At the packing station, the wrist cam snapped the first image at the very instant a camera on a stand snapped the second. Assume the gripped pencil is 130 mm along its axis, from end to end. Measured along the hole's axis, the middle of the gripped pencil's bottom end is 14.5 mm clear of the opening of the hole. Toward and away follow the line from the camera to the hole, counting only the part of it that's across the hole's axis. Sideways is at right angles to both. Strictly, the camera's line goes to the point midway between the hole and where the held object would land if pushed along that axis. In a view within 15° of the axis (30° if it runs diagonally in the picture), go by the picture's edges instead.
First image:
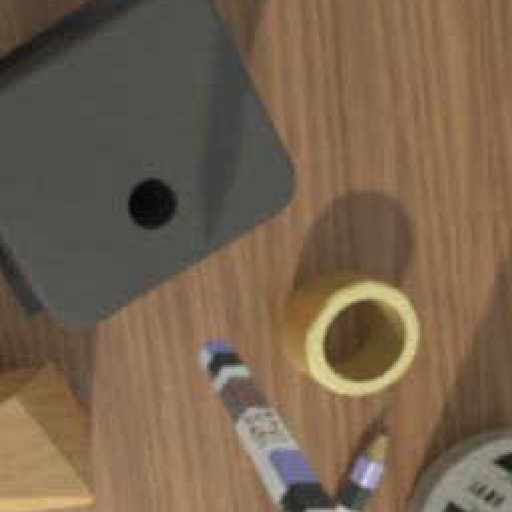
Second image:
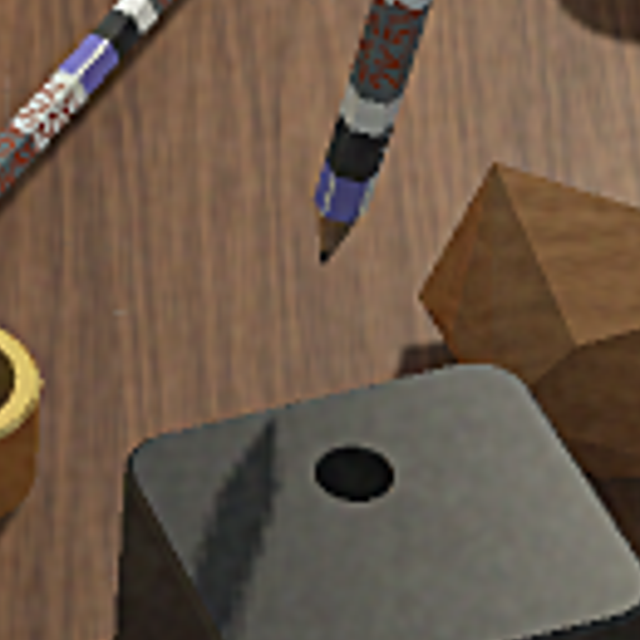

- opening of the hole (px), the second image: (354, 473)
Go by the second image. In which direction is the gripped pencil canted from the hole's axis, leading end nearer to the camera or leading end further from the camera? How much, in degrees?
2.8° nearer
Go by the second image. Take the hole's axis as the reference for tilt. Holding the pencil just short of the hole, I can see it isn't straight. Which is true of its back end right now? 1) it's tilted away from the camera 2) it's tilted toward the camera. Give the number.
1
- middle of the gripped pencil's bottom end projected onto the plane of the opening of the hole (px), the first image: (188, 325)
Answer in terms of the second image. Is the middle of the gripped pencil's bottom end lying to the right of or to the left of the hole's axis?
left
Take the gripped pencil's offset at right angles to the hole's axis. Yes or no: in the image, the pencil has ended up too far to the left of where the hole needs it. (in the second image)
Yes
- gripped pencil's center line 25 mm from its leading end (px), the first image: (231, 379)
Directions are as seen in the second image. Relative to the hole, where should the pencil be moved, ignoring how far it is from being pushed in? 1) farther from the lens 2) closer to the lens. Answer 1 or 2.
2
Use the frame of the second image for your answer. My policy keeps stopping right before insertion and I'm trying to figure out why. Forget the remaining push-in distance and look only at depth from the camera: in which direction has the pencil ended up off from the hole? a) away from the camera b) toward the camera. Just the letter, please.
a
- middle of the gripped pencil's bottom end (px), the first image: (208, 341)
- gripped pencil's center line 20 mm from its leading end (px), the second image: (355, 156)
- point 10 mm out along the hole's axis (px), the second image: (360, 423)
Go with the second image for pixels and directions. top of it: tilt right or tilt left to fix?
left
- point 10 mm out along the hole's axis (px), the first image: (166, 209)
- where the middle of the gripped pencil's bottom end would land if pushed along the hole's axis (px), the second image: (315, 336)
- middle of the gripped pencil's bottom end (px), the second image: (323, 262)
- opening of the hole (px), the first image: (153, 204)
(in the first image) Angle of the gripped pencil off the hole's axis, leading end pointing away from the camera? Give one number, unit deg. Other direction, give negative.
5.7
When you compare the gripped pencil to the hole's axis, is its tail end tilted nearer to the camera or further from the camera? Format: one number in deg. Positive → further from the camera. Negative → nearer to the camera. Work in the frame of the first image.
-5.7
